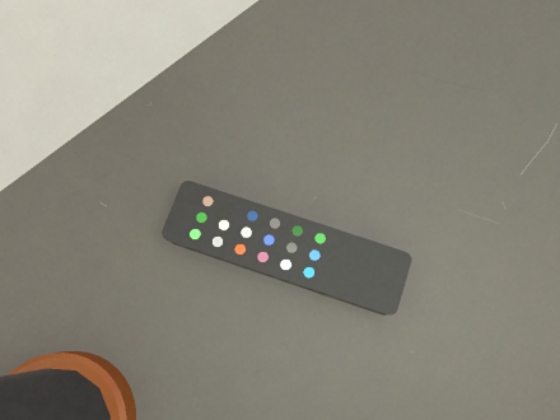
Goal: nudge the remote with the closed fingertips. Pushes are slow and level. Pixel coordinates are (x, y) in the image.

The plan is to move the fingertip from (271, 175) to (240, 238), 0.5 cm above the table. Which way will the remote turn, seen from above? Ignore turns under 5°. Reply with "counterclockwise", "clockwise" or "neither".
counterclockwise
